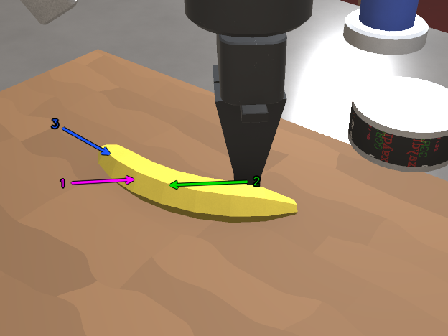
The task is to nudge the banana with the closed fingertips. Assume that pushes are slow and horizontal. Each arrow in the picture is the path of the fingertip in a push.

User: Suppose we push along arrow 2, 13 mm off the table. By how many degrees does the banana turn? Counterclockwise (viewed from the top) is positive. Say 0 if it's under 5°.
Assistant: -12
